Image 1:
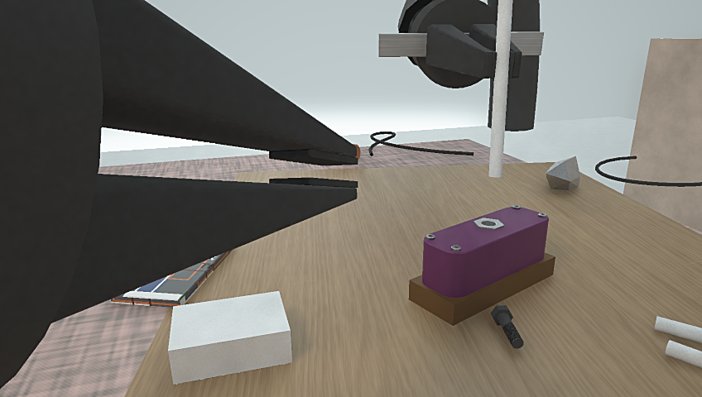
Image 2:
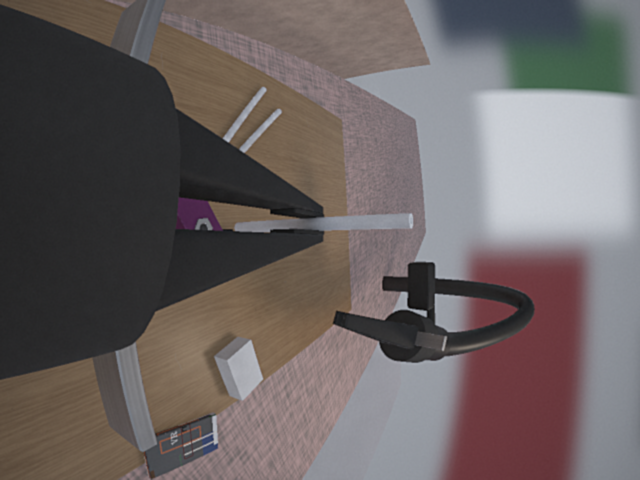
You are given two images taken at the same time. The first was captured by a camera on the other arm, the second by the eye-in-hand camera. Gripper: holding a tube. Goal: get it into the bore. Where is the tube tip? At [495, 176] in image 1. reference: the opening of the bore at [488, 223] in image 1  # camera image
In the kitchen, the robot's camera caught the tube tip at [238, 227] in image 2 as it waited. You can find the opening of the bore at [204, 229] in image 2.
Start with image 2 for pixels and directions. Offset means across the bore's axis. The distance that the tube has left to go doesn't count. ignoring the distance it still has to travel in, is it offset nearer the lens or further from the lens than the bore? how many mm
further from the lens, 4.9 mm

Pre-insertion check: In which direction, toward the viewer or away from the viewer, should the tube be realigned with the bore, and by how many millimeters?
Toward the viewer, 4.9 mm

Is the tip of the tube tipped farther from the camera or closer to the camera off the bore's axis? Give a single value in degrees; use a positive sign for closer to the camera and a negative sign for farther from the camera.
-5
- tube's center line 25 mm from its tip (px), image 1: [498, 131]
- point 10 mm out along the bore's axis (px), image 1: [490, 207]
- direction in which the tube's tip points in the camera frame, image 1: [0.01, 0.97, 0.23]
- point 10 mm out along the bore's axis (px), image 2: [213, 228]
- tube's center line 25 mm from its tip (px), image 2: [265, 226]
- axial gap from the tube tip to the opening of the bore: 30.1 mm
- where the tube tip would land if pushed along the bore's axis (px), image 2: [208, 229]
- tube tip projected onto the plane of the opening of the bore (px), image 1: [491, 226]
